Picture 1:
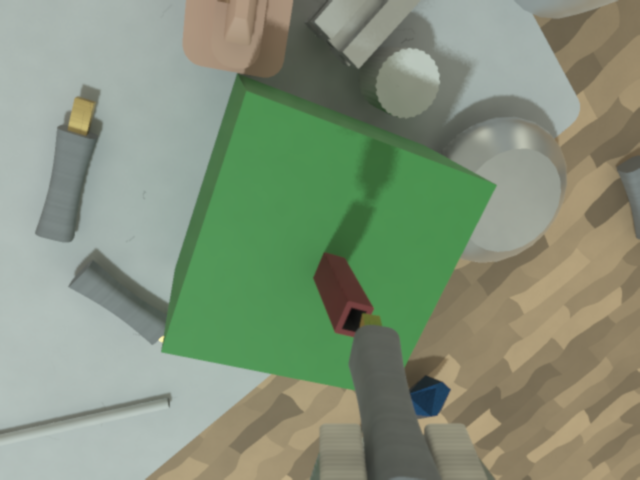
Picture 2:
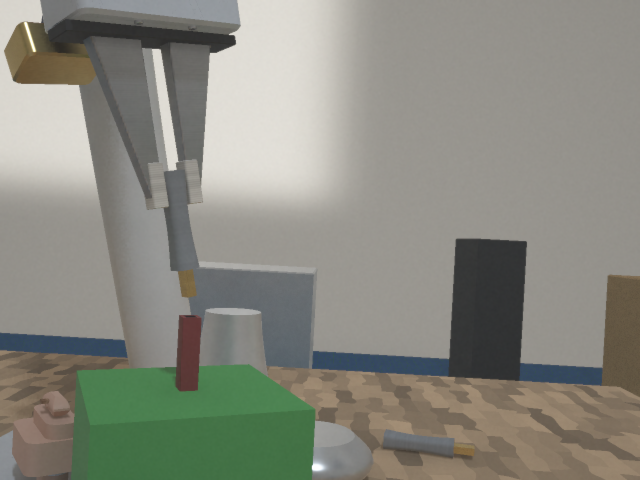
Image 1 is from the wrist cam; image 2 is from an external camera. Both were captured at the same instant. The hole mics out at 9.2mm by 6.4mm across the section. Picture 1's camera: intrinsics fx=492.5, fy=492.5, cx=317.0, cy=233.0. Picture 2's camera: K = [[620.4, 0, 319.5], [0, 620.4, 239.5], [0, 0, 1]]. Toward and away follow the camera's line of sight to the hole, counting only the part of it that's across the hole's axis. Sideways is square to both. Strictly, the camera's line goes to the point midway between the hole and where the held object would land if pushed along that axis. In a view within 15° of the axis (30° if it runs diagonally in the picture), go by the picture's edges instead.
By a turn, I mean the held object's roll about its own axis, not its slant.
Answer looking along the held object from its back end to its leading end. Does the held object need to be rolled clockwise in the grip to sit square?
no
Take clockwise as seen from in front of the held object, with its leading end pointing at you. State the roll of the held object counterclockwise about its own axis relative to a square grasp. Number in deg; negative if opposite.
+9
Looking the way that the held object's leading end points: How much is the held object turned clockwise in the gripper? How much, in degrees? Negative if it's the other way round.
+9
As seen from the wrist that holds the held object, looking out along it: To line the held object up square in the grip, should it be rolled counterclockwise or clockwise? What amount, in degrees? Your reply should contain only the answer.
counterclockwise, 9 deg
